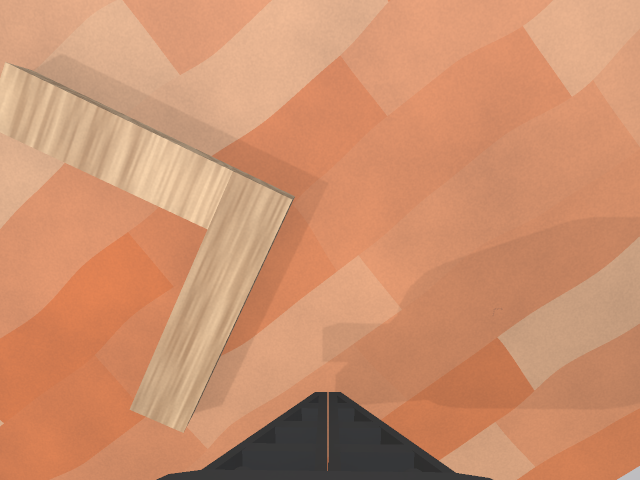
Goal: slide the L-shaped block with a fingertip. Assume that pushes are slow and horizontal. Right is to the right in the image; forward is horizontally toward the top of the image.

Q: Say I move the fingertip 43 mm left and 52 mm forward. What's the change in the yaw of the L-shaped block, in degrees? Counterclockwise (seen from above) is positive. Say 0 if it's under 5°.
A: 0

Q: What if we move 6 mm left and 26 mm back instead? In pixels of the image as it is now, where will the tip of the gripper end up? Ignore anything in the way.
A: (310, 473)
